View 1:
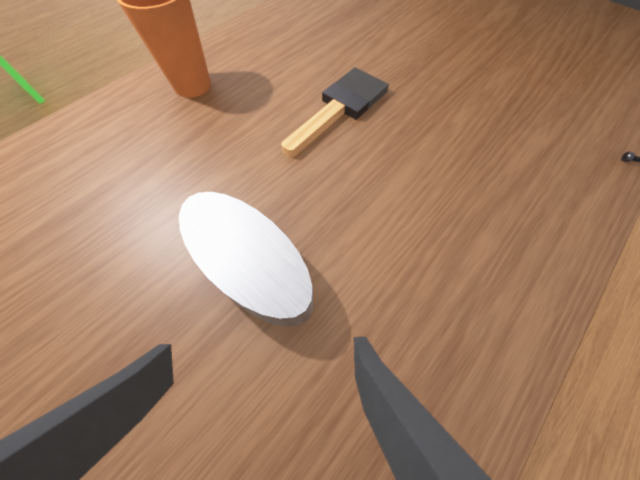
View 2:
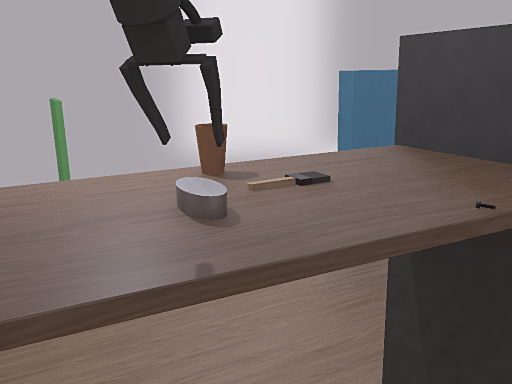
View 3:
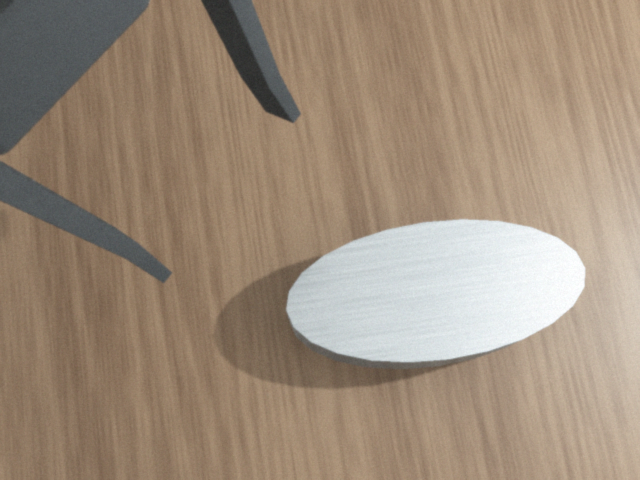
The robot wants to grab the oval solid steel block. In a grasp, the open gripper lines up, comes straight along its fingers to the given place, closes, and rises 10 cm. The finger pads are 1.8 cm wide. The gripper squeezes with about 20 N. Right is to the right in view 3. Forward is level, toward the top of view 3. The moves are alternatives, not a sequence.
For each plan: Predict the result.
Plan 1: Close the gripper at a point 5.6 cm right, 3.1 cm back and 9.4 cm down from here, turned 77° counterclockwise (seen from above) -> A finger hits the oval solid steel block on the way in.
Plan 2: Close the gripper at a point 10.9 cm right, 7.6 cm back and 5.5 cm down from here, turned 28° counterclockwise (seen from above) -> The fingers miss it, and close on air.
